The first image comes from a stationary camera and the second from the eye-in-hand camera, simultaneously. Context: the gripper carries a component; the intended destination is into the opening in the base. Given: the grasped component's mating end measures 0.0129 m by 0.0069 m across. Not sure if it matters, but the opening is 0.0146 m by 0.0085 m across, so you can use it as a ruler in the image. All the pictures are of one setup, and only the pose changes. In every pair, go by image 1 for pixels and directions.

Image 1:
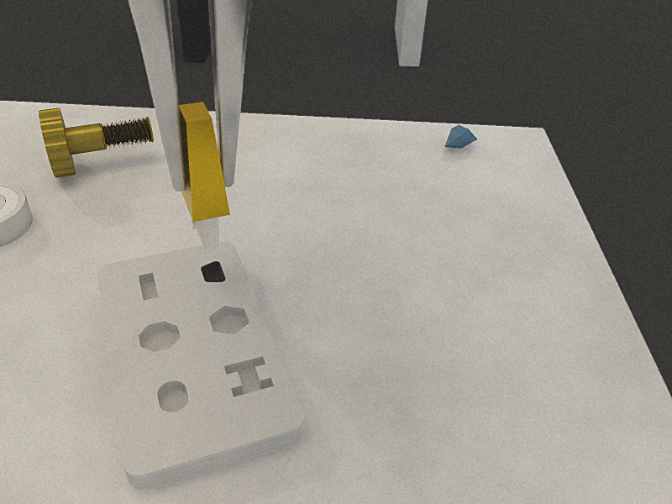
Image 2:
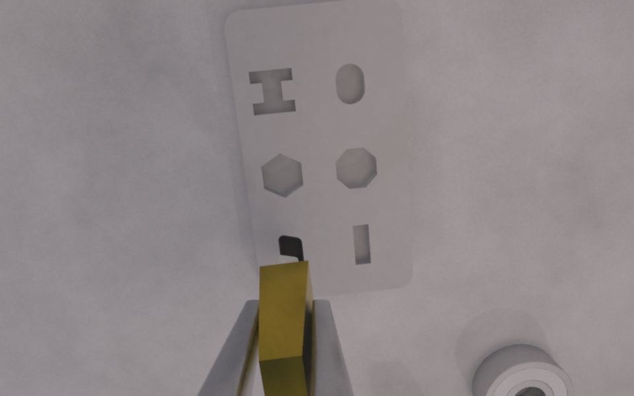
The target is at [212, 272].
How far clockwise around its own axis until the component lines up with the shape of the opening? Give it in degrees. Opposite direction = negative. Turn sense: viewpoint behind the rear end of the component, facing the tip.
1.2

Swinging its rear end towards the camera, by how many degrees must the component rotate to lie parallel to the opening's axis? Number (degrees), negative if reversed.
0.0
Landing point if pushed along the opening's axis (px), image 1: [213, 273]

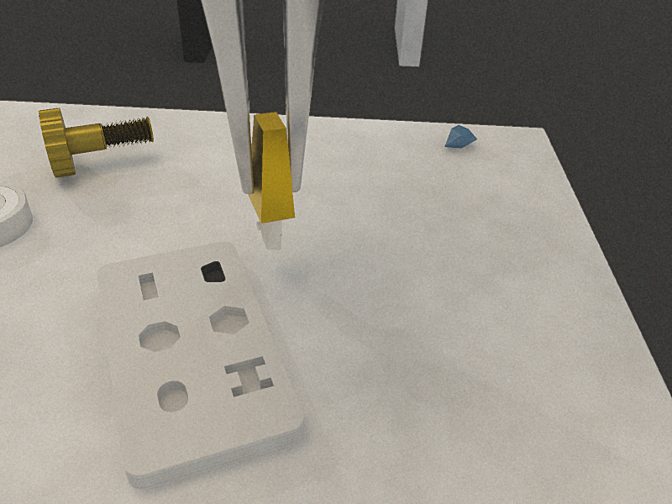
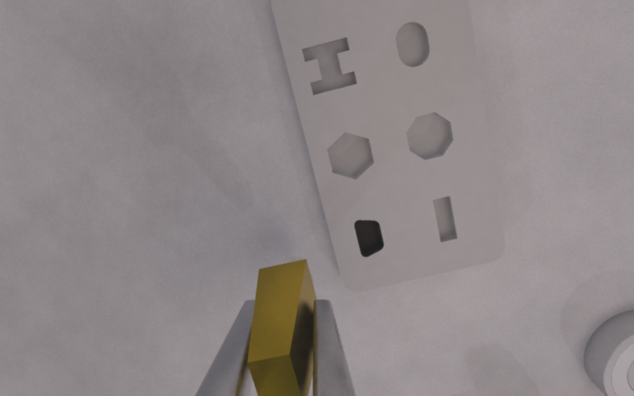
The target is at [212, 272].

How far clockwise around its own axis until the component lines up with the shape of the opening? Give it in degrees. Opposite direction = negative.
-0.8

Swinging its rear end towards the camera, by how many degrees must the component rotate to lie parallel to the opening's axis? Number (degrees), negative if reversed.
0.2
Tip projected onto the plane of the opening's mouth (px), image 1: [271, 256]

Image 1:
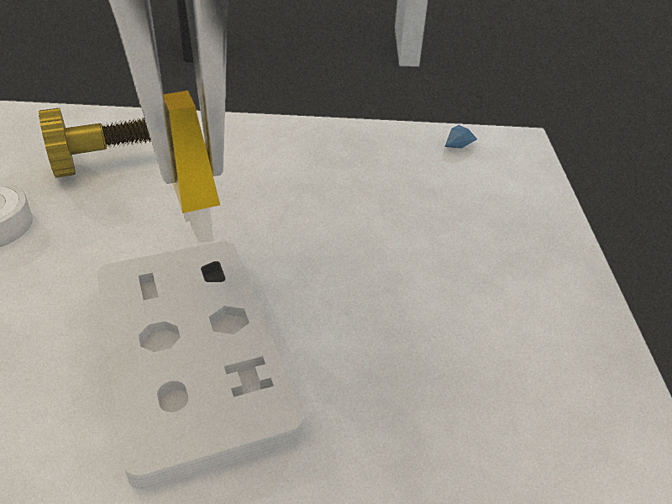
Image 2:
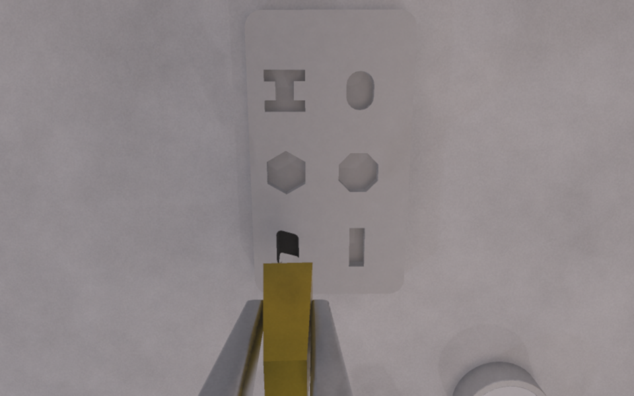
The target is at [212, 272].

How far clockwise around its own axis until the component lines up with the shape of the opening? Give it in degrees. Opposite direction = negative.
0.0

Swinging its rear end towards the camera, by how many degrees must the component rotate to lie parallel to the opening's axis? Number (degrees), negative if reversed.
1.2
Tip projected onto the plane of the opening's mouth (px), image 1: [208, 274]
